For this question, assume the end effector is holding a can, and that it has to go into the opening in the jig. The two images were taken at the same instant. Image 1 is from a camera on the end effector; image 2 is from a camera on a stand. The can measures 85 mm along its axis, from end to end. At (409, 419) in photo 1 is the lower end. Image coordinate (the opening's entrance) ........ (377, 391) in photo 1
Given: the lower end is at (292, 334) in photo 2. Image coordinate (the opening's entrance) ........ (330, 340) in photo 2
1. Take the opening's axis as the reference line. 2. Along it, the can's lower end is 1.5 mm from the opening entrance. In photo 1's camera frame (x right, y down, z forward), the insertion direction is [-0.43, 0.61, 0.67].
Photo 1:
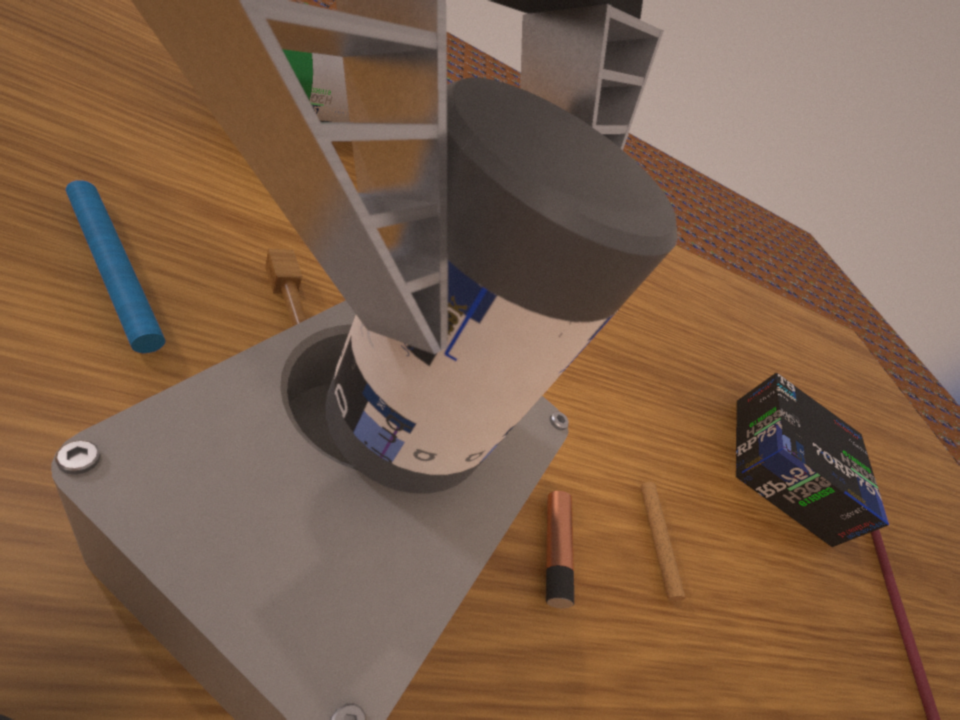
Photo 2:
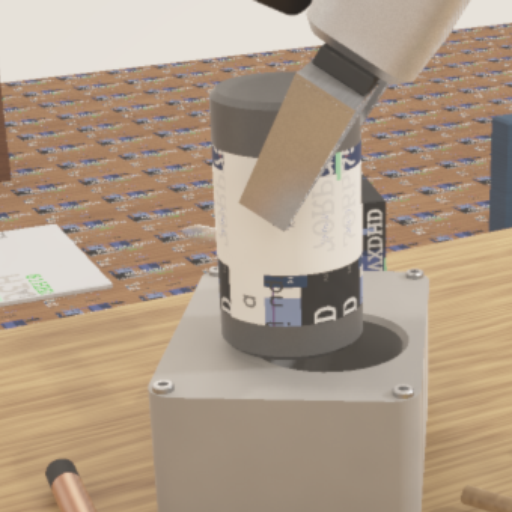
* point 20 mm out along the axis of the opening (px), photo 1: (398, 348)
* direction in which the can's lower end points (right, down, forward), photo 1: [-0.43, 0.61, 0.67]
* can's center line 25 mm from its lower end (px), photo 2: (290, 265)
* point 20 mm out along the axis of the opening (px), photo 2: (328, 284)
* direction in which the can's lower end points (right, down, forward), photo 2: [0.00, 0.92, 0.40]
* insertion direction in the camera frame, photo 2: [0.00, 0.92, 0.40]
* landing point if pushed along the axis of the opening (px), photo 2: (292, 338)
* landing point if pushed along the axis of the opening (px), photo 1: (407, 422)
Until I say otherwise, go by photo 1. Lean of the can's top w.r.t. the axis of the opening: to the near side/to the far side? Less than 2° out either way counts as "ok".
ok
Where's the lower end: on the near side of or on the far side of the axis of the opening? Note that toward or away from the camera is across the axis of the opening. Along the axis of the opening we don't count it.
near side
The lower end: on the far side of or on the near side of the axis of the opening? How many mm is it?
5 mm to the near side
